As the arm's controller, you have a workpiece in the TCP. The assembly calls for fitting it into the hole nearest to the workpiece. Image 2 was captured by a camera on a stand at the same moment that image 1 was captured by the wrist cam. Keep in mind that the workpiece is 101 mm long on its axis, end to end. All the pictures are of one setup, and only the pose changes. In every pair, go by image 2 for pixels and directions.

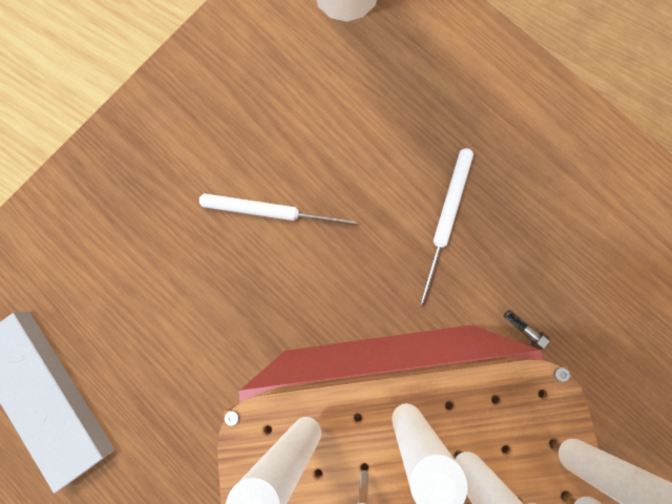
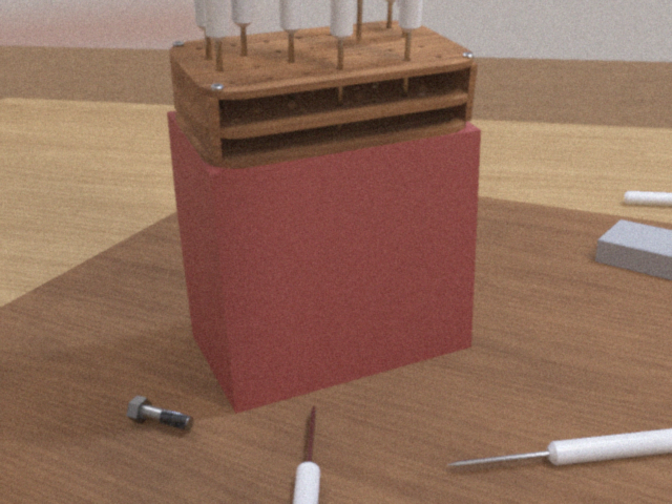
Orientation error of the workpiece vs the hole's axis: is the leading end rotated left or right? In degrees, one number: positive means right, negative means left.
0
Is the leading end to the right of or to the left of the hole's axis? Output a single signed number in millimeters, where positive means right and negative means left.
0.0
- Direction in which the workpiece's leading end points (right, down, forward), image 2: [-0.02, 0.85, 0.52]

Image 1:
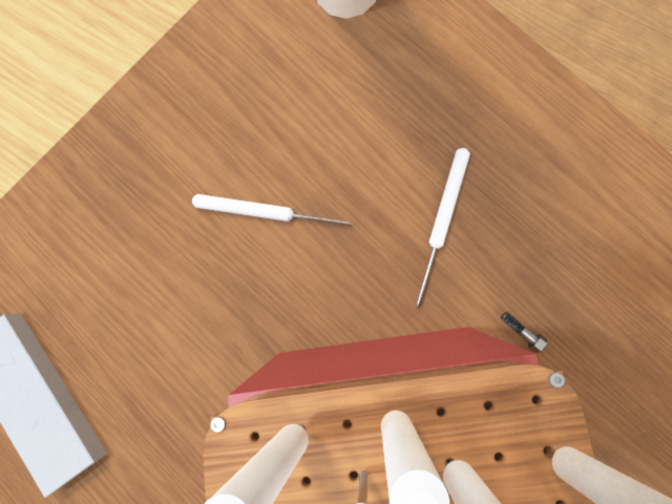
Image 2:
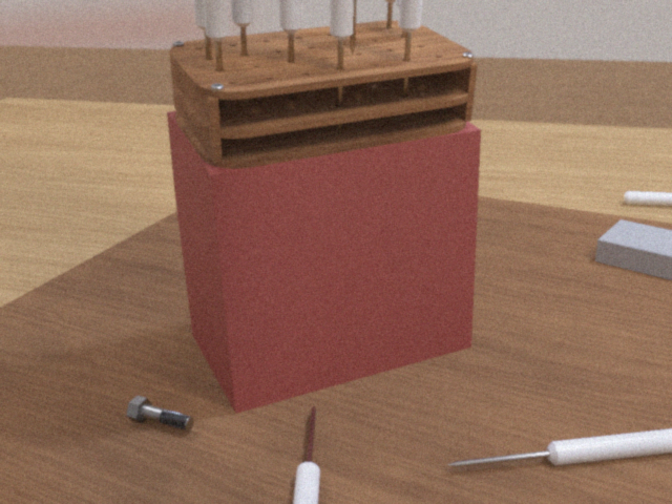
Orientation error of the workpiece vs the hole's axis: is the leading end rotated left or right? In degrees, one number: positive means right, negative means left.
0
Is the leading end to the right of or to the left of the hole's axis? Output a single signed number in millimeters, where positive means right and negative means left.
-2.3
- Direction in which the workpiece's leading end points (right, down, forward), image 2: [-0.02, 0.85, 0.52]

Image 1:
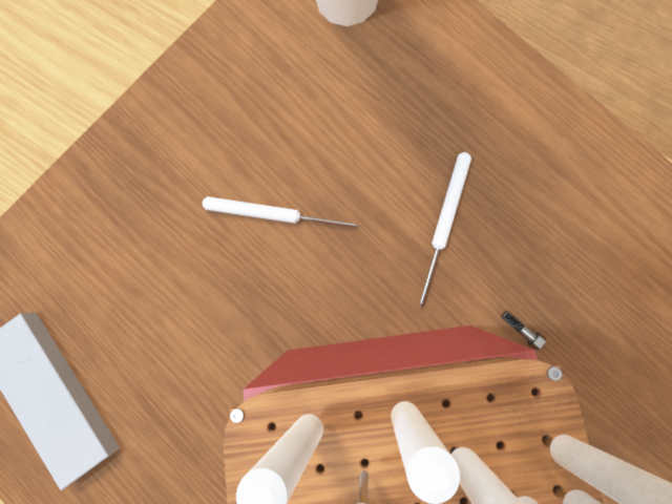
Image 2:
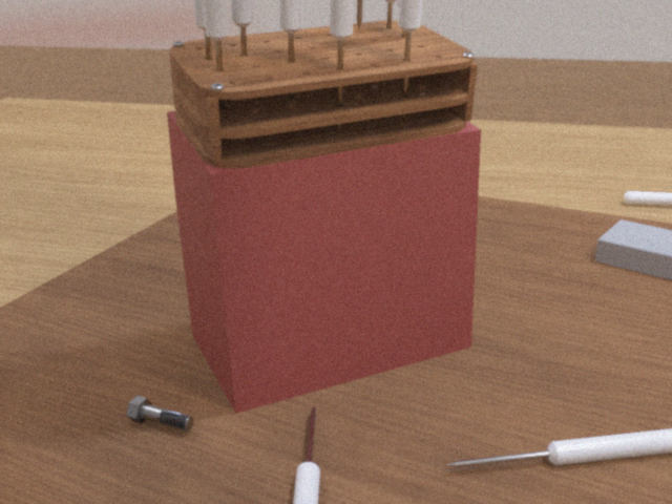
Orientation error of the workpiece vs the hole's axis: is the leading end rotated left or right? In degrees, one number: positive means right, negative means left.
0
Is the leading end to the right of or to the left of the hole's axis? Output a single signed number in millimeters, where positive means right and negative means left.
0.0
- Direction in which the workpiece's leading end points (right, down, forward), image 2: [-0.02, 0.85, 0.52]

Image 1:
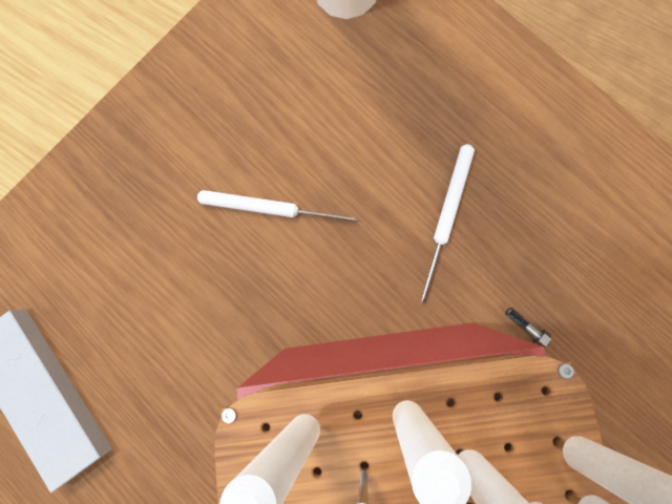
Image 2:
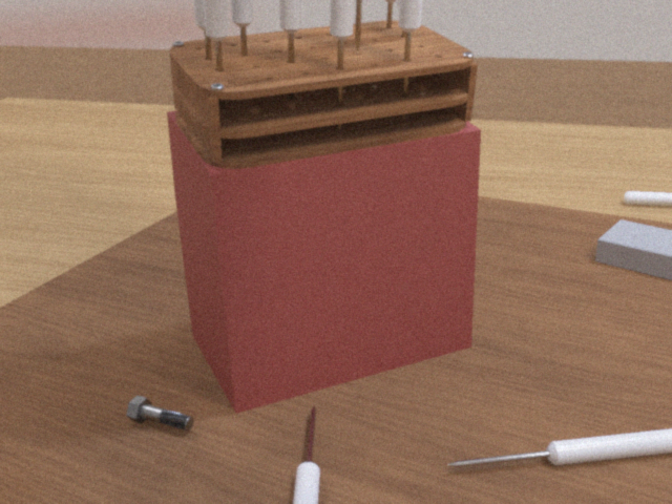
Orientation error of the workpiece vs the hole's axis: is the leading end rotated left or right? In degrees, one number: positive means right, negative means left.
0
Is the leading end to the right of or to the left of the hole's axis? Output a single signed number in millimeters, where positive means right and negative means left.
-0.4
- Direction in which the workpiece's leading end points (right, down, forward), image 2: [-0.02, 0.85, 0.52]
